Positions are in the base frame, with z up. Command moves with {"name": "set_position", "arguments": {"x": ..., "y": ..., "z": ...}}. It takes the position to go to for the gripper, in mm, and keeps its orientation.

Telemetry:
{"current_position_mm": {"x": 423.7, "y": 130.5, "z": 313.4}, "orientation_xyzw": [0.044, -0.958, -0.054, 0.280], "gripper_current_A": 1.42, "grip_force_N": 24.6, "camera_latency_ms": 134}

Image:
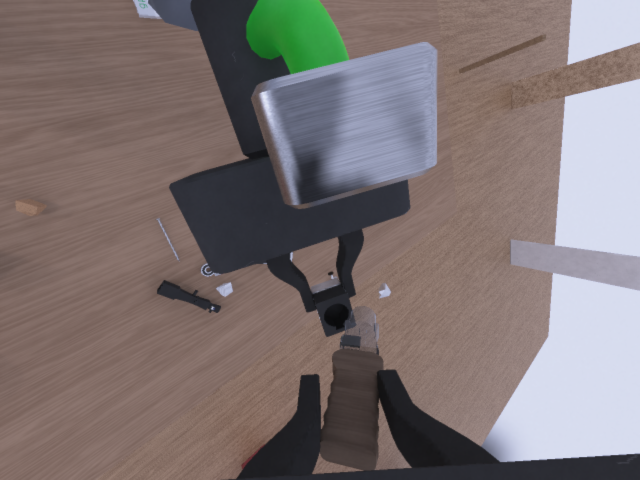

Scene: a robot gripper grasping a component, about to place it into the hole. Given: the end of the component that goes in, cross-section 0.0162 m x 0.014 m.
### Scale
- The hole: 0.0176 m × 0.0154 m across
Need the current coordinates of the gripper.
{"x": 423.7, "y": 130.5, "z": 313.4}
